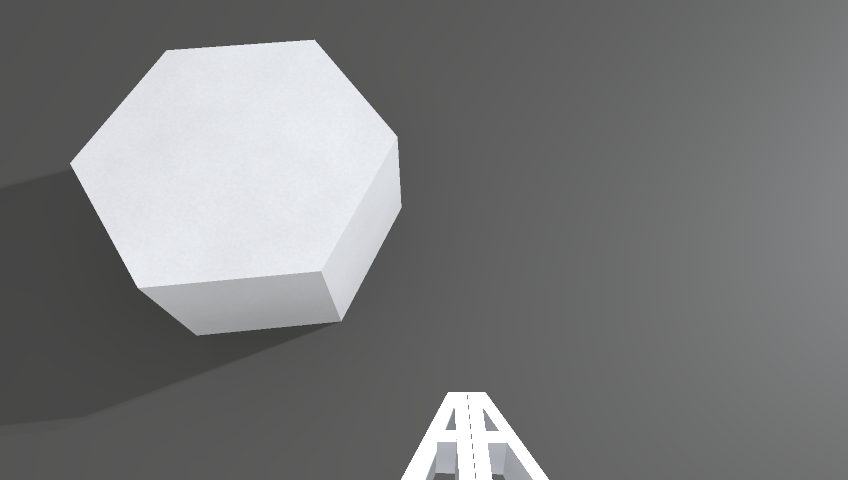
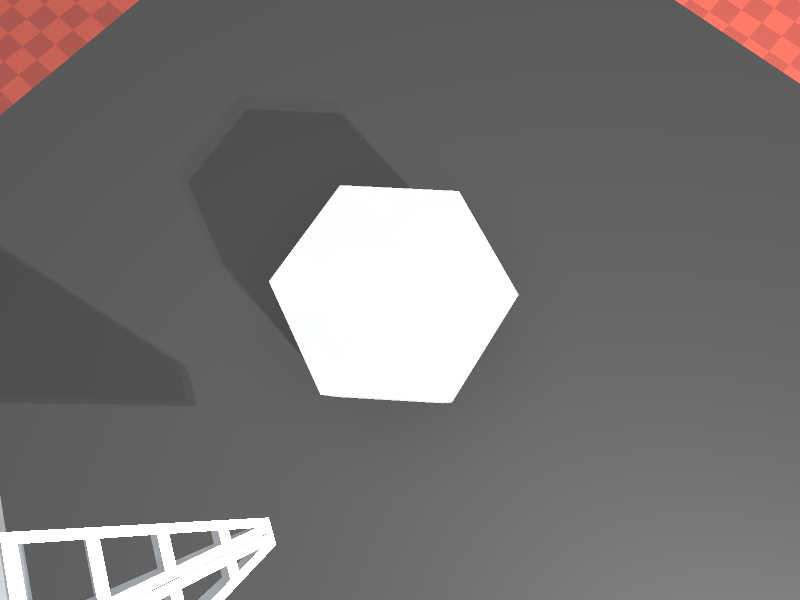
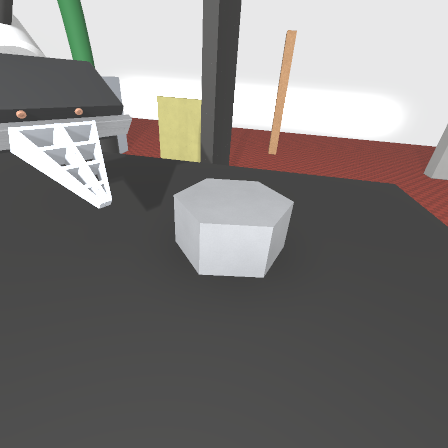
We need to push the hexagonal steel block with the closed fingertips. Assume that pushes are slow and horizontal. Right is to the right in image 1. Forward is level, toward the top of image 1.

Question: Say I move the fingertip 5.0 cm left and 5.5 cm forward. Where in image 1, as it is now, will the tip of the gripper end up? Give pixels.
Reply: (268, 187)

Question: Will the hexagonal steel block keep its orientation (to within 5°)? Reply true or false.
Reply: true

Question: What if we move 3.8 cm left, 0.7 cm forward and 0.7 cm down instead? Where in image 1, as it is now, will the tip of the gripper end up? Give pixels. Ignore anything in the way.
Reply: (303, 376)

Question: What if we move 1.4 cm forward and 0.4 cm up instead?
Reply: (465, 333)

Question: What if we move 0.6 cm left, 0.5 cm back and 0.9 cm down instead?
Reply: (439, 431)
